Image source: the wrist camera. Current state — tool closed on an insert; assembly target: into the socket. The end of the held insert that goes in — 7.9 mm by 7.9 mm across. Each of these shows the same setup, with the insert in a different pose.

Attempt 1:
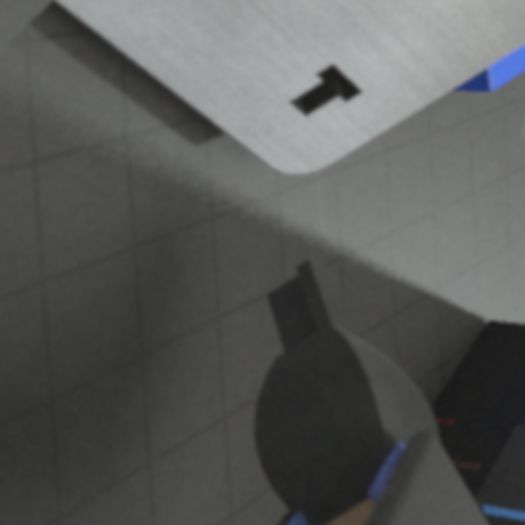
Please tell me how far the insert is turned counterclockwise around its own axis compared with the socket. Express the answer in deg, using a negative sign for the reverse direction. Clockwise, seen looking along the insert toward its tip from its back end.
0
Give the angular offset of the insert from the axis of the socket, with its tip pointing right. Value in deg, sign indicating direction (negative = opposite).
-2
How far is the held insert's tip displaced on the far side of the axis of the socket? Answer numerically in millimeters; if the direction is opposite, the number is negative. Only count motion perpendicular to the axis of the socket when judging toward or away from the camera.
3.5
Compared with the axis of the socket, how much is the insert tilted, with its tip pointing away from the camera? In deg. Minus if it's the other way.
-4
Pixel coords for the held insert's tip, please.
(298, 282)
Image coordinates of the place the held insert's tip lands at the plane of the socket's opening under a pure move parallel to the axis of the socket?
(255, 131)

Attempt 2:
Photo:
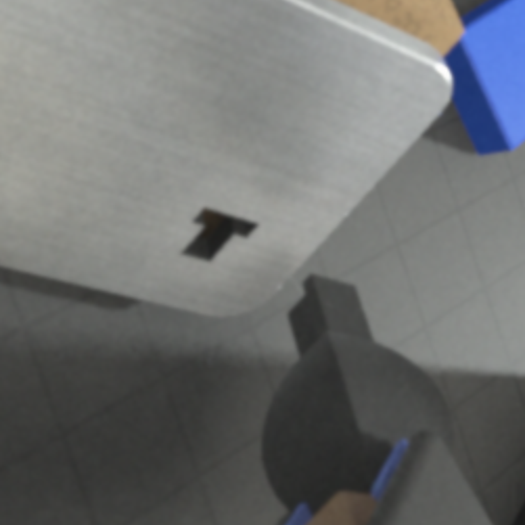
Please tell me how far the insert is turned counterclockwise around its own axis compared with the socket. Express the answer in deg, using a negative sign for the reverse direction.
-2
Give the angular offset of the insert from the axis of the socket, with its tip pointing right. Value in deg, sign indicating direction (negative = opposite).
-3
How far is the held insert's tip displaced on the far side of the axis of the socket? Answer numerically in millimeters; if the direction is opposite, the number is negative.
4.7
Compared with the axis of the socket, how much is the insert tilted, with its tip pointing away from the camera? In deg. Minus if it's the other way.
-1
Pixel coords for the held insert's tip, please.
(315, 296)
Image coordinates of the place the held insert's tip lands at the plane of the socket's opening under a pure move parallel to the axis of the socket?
(300, 237)

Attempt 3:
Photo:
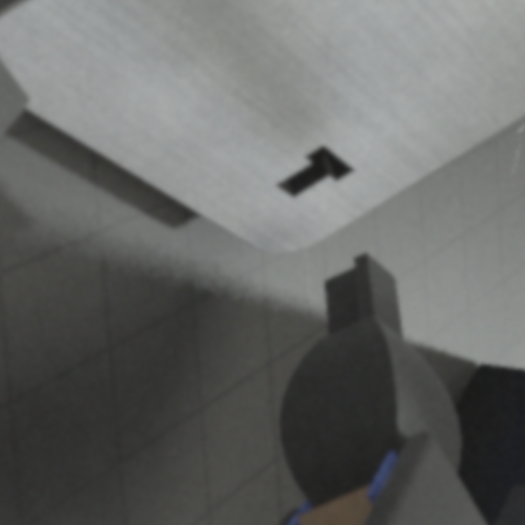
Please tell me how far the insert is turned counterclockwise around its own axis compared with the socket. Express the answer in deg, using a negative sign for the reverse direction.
0
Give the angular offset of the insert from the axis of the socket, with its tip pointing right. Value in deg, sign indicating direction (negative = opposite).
11
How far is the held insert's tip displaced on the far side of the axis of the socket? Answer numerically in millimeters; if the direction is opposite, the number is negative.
8.7
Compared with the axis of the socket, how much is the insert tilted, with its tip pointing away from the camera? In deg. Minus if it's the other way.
4
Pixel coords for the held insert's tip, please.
(355, 274)
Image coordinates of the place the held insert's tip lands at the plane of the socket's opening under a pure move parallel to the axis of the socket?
(331, 203)

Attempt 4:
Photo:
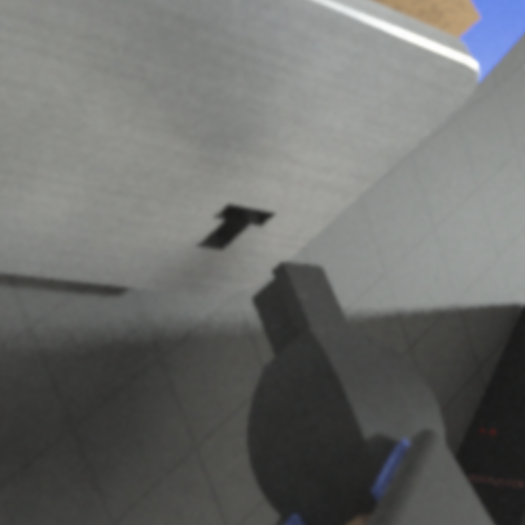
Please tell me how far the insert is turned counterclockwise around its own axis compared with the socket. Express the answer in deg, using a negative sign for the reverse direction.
-2
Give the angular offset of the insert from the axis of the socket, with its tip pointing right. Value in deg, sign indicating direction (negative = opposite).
-2
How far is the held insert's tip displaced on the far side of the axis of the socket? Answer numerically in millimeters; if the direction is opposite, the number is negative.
-1.6
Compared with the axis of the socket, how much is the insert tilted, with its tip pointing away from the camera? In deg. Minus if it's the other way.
-3
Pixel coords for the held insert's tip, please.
(281, 280)
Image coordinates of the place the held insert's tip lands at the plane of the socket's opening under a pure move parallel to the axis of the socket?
(255, 212)

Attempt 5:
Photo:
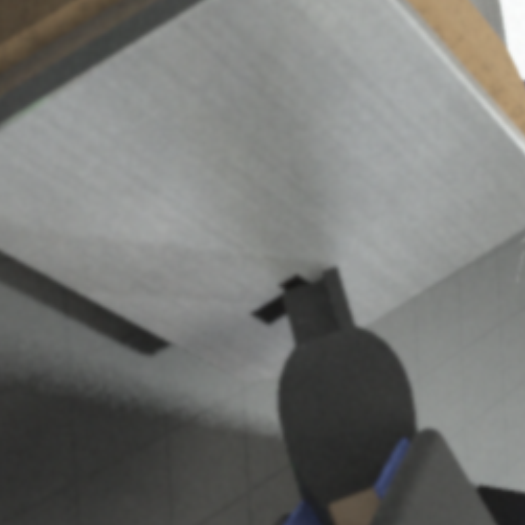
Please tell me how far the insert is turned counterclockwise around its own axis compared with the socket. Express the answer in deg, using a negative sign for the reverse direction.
-25
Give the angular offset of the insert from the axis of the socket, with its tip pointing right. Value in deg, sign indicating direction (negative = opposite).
0
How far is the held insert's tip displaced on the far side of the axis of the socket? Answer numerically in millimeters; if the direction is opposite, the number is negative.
-1.2
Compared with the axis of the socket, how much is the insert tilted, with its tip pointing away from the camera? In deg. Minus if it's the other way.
0
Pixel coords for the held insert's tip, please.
(311, 290)
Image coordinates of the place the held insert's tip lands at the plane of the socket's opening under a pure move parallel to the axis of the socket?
(311, 289)

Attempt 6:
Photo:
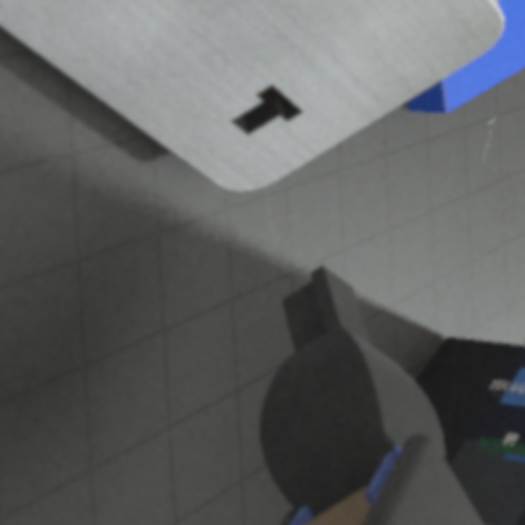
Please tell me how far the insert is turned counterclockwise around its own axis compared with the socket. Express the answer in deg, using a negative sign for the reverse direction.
0
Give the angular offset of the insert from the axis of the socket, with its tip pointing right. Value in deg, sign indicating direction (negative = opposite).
0
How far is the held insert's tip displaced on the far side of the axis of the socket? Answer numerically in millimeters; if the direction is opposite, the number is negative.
0.0
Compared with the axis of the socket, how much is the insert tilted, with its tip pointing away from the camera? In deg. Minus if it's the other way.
0
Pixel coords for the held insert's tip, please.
(313, 289)
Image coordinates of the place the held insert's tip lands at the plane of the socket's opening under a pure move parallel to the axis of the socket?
(263, 113)

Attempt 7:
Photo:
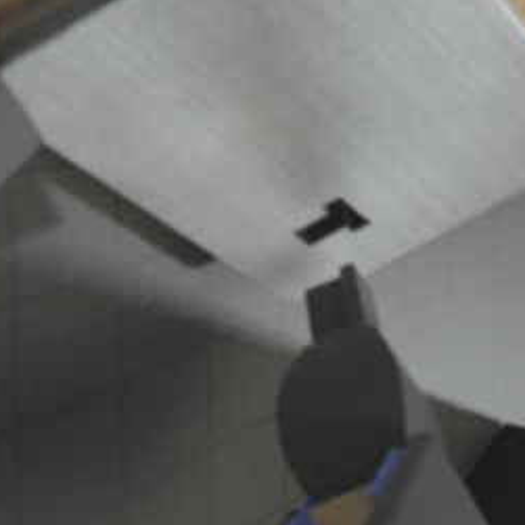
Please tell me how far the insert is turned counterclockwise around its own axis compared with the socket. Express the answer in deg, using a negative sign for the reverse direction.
-11
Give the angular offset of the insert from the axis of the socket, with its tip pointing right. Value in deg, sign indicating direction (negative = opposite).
1
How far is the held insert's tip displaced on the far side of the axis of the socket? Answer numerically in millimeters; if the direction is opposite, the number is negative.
3.9
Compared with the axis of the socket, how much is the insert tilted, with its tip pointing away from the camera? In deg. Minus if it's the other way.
3
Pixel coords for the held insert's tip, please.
(335, 286)
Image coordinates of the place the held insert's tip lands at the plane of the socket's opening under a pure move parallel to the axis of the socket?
(326, 241)

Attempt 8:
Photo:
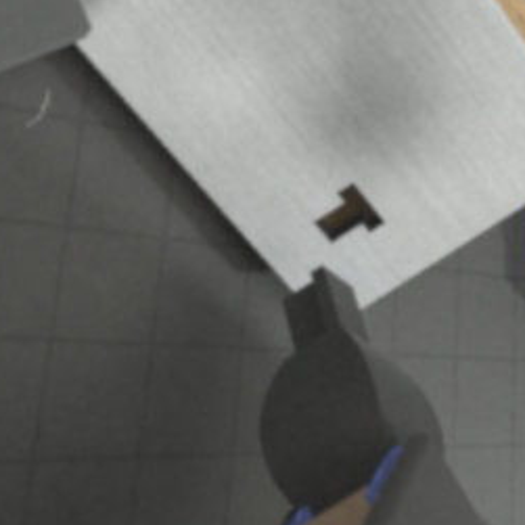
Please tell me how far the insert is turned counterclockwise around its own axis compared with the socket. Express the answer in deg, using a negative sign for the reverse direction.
-2
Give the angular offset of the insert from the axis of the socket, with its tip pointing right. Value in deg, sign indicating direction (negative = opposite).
-17
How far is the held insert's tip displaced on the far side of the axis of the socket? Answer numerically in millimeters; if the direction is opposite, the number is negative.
-3.8
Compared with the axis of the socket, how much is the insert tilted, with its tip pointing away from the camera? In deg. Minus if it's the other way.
-22
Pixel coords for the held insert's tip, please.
(313, 289)
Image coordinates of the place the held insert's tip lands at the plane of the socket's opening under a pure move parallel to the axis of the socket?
(322, 195)
